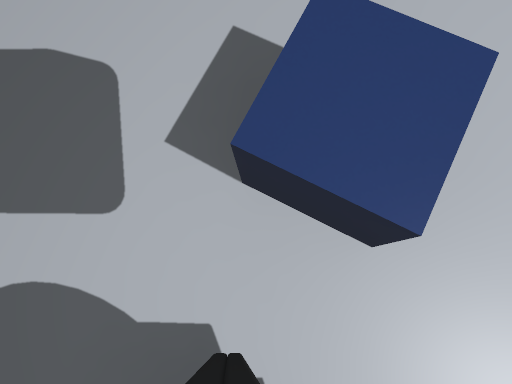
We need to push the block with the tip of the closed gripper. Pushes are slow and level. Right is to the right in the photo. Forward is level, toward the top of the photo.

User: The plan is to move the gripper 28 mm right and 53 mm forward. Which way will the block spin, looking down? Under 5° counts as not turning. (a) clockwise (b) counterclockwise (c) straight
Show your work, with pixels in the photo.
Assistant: The push goes from (229, 366) to (336, 151).
In the photo, it goes mostly up.
The center of mass is at (349, 128). Projected to the push's height, it's at (343, 138).
The push's line passes through the center of mass.
Pushing up, through the center of mass, slides it with almost no turn.
Answer: c
